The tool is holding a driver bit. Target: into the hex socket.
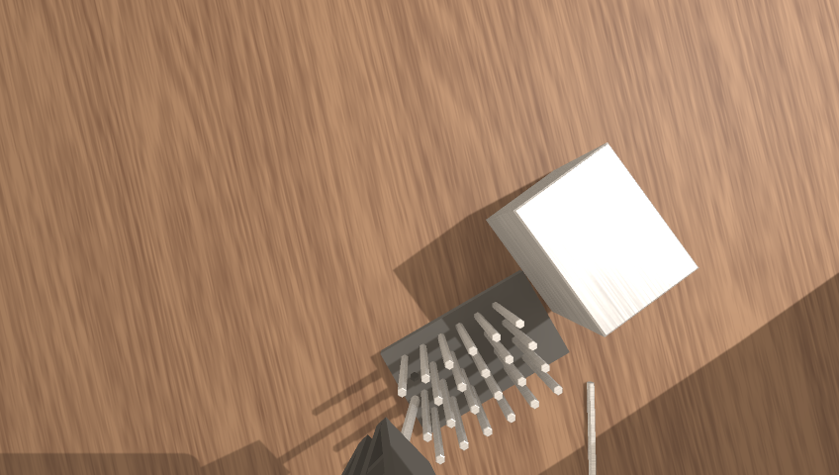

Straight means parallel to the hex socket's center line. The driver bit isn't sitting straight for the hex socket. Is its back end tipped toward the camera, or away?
Away
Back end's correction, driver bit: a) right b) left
a
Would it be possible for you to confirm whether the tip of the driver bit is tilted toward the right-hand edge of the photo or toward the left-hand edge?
It is tilted toward the right-hand edge.
